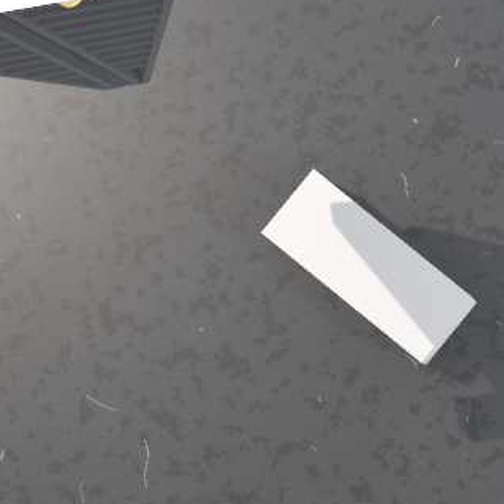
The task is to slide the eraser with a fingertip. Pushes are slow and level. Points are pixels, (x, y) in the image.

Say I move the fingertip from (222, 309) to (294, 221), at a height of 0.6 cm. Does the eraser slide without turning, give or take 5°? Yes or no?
No
